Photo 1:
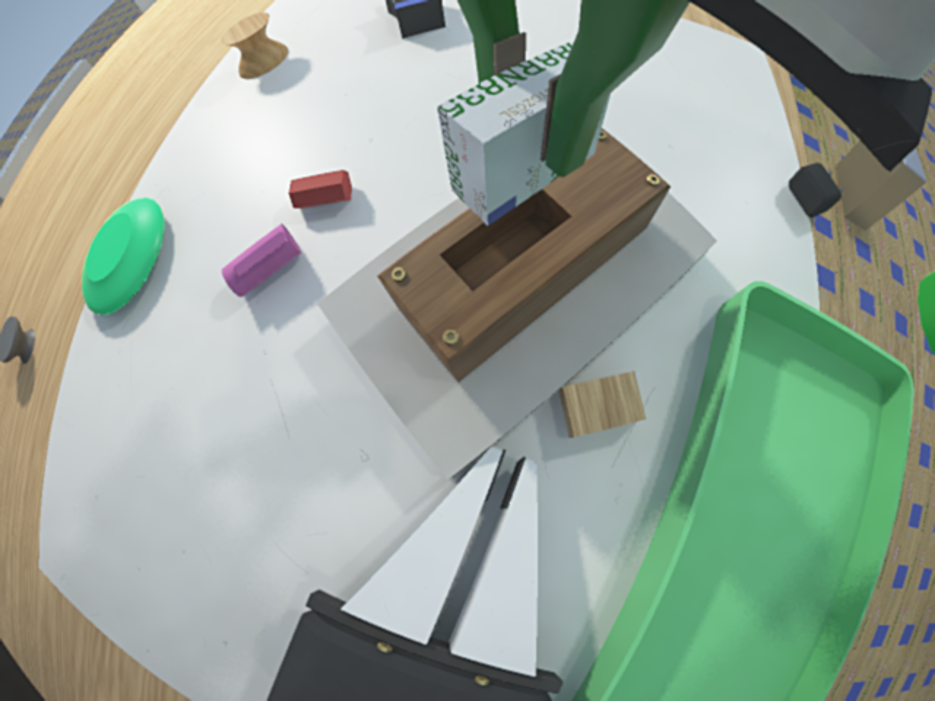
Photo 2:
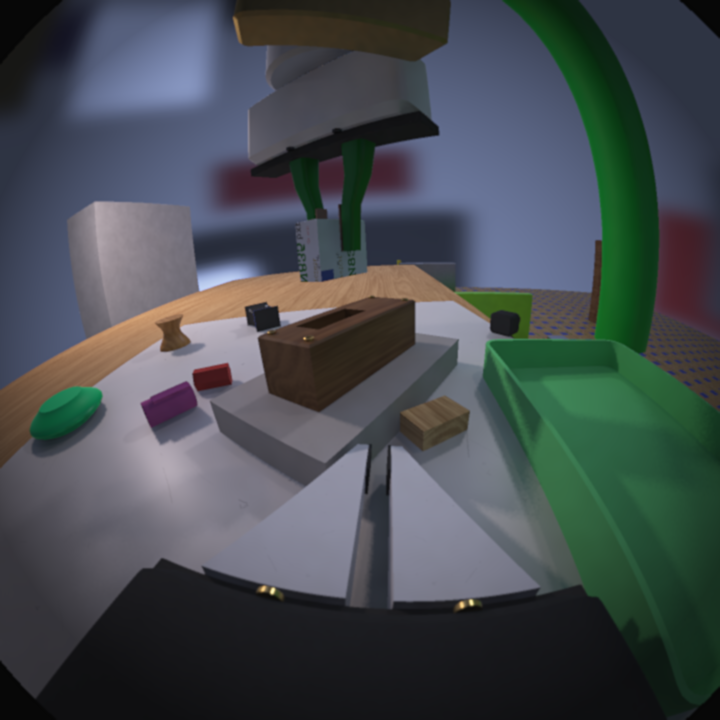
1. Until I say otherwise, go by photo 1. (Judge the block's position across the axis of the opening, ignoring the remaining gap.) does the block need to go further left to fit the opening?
yes
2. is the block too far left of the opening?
no
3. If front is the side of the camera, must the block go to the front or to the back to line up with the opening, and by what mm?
To the front, 9.2 mm.
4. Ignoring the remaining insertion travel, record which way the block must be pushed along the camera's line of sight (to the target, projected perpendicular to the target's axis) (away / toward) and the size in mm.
Toward, 9.2 mm
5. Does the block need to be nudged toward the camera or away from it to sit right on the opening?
Toward it
